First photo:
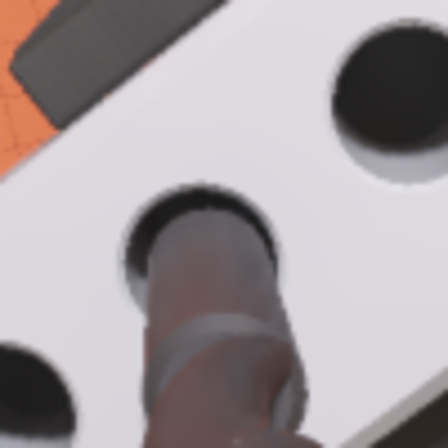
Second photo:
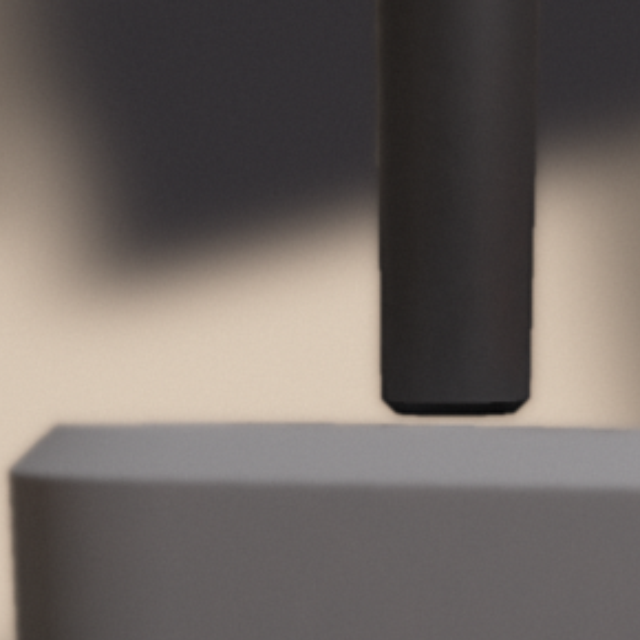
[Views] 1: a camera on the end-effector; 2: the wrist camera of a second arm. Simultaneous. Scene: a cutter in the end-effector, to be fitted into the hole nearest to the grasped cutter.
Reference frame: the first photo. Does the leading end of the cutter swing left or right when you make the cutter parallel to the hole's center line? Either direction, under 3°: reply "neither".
right
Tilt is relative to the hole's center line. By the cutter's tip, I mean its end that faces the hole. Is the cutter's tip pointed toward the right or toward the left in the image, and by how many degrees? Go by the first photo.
Toward the left, 4°
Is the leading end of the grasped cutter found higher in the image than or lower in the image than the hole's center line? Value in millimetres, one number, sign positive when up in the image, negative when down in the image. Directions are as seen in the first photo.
0.0
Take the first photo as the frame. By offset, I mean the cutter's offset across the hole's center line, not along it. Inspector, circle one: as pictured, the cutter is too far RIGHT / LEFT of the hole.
Right
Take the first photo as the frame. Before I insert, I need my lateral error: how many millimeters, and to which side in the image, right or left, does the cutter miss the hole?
0.7 mm, right
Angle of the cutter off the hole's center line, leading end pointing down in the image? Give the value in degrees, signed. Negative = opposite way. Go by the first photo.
1
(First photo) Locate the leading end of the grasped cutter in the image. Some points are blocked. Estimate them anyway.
(208, 269)
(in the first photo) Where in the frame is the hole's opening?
(200, 267)
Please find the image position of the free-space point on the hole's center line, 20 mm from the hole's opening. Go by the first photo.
(187, 315)
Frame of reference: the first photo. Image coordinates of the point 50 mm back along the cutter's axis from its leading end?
(225, 400)
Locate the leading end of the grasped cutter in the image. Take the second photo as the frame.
(455, 414)
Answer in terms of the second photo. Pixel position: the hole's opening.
(461, 426)
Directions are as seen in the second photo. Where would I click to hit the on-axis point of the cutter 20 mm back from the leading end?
(457, 79)
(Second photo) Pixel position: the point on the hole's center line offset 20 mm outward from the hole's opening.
(469, 100)
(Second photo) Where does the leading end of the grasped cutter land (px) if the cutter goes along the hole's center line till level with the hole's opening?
(455, 426)
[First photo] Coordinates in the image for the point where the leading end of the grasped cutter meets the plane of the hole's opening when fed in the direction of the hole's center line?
(209, 267)
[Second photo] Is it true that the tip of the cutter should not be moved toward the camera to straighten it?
No
